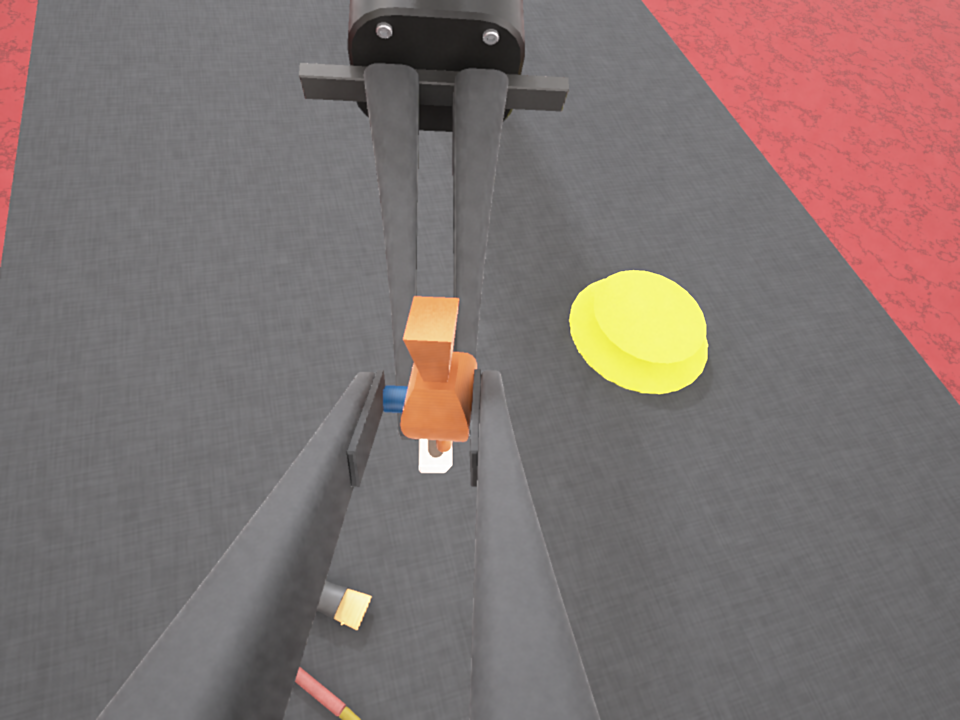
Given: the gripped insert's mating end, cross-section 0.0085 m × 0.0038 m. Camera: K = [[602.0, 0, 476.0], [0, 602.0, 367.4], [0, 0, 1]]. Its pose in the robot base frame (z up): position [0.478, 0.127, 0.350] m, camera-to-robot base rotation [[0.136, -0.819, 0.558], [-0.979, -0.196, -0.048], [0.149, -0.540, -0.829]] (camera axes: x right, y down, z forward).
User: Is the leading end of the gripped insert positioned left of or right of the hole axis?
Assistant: Right

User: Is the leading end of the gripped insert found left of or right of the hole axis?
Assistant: Right

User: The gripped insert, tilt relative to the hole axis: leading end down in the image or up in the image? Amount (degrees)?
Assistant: Down, 31 degrees

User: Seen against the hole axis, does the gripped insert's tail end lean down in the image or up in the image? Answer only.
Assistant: Up

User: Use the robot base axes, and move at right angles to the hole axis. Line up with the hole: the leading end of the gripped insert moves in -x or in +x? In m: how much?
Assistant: -x, 0.0004 m

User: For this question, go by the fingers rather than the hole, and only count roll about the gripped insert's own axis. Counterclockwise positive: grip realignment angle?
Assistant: +5°

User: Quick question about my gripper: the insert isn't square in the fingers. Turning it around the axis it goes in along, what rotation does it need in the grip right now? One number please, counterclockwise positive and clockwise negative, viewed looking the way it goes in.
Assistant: 5°

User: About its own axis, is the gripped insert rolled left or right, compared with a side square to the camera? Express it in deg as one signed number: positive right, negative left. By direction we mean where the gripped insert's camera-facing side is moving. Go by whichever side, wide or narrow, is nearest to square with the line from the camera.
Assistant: -13

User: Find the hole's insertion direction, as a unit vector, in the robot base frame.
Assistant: [0.36, 0.00, -0.93]

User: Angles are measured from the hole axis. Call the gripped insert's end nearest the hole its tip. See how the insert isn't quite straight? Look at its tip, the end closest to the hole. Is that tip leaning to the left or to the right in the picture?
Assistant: Right

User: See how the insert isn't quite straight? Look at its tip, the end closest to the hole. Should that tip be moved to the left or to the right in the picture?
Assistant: Left

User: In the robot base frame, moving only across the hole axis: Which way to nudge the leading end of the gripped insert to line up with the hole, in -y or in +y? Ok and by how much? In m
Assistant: +y, 0.0023 m

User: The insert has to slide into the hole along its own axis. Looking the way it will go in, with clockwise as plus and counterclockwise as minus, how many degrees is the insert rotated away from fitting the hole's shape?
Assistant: +7°

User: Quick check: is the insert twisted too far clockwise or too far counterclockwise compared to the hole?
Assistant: clockwise

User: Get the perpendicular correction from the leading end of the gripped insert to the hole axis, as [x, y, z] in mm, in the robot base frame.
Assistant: [-0.4, 2.3, -0.1]
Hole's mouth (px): (435, 441)
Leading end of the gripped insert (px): (445, 439)
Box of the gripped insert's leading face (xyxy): [437, 427, 453, 452]
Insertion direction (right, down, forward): [-0.09, 0.21, 0.97]
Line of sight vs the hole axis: 5 degrees
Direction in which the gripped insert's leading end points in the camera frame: [0.03, 0.68, 0.73]
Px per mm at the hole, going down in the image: 3.8
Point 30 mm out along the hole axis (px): (439, 428)

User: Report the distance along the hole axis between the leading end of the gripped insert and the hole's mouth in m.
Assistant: Unclear from nearly end-on: roughly 0.0000 to 0.0150 m. A side view would settle it.
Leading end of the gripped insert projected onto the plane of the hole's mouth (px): (444, 441)
